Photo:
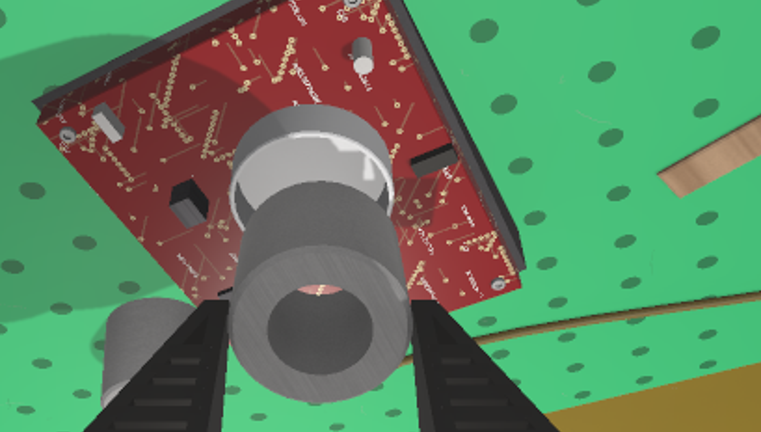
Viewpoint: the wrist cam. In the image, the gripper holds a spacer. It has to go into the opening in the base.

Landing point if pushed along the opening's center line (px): (319, 184)
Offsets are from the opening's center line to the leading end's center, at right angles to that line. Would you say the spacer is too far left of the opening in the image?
No
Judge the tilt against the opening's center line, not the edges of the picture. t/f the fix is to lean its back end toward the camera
false
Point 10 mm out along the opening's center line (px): (311, 228)
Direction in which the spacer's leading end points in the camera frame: [0.00, -0.48, 0.87]
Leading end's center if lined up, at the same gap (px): (311, 272)
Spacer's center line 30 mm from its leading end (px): (320, 328)
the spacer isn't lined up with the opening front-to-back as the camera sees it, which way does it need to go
back, away from the camera
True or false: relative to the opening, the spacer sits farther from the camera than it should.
False
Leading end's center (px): (319, 255)
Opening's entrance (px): (311, 201)
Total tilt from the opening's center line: 16 deg
